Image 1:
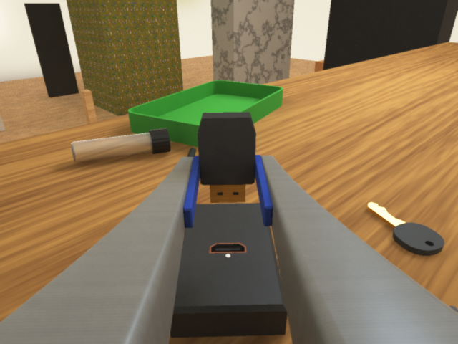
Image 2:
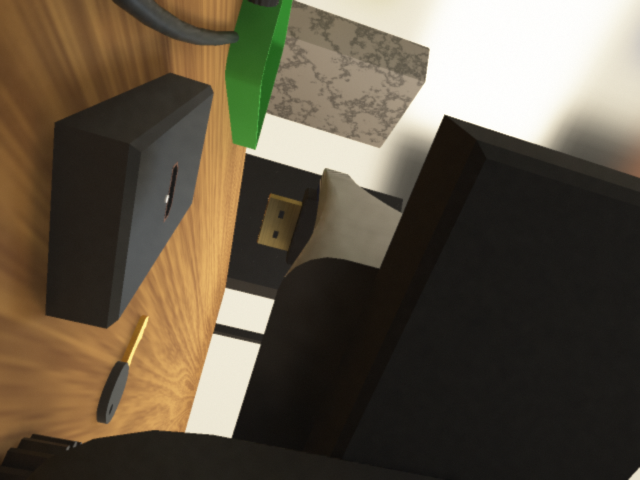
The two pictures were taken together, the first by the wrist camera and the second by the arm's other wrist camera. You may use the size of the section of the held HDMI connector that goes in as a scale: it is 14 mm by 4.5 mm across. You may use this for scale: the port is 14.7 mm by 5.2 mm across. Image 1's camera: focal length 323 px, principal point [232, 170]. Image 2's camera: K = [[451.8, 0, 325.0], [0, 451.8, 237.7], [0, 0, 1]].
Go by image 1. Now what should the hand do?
It's lined up and straight, so guide it straight in.
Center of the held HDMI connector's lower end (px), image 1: [227, 199]
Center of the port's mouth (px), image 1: [227, 247]
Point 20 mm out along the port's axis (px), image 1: [227, 209]
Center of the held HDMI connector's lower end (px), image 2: [263, 217]
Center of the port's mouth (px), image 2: [171, 190]
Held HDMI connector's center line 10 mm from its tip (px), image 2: [299, 226]
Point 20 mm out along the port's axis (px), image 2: [246, 211]
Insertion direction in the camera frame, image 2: [-0.95, -0.26, -0.15]
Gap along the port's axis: 24.8 mm
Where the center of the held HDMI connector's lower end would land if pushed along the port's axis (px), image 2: [171, 191]
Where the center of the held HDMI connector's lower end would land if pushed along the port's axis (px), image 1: [228, 247]
